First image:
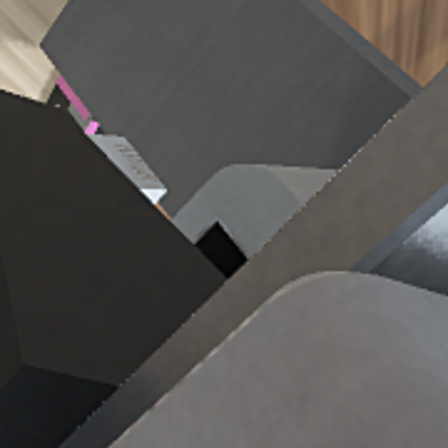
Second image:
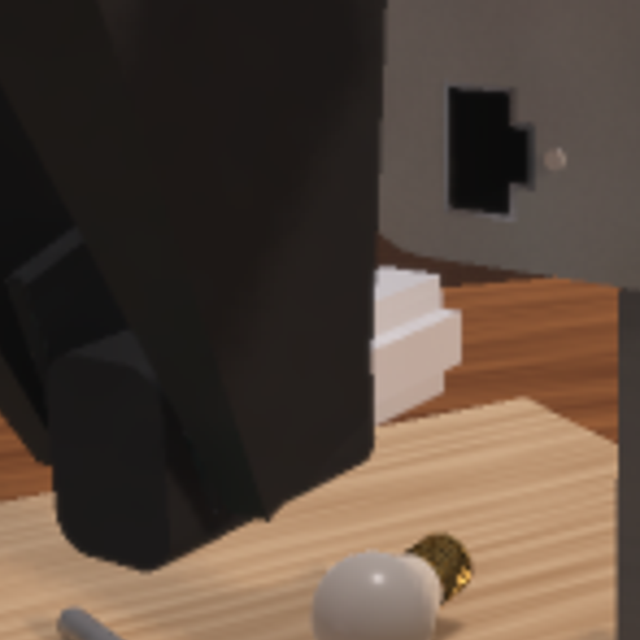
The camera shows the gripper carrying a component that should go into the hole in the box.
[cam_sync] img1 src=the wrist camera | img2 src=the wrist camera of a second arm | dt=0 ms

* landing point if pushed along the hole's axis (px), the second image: [464, 307]
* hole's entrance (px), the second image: [479, 151]
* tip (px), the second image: [414, 328]

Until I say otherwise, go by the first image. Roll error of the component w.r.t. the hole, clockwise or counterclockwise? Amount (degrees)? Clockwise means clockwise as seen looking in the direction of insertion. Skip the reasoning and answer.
counterclockwise, 1°
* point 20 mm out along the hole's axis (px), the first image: [133, 268]
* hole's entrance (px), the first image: [226, 267]
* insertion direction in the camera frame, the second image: [0.58, -0.19, 0.79]
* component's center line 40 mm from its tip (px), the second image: [129, 452]

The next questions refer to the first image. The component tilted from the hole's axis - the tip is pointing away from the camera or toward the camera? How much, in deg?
0°
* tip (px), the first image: [133, 177]

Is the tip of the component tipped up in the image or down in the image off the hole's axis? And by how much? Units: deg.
0°
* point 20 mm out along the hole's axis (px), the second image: [358, 188]
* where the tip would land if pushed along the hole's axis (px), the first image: [171, 179]

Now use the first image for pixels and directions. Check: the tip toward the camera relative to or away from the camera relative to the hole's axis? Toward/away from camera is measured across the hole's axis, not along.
away

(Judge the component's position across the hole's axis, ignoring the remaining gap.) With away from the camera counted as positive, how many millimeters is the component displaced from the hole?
9.4 mm
